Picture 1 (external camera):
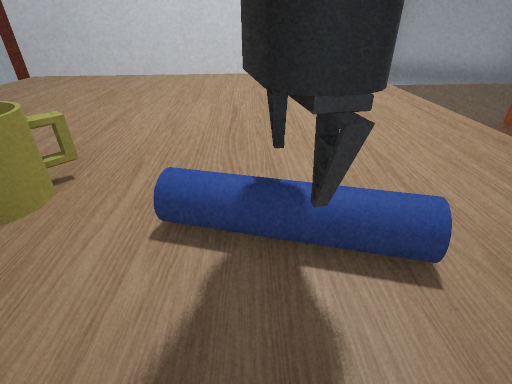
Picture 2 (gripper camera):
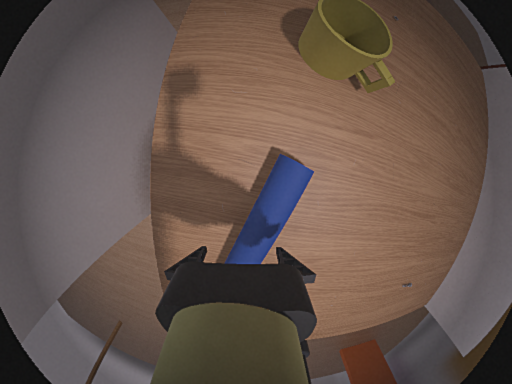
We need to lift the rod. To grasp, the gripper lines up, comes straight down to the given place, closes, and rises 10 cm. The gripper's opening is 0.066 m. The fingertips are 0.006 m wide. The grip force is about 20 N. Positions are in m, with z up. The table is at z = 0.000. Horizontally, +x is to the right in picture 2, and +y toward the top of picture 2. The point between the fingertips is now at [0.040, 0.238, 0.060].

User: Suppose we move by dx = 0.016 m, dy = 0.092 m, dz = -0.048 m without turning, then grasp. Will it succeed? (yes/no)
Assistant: no
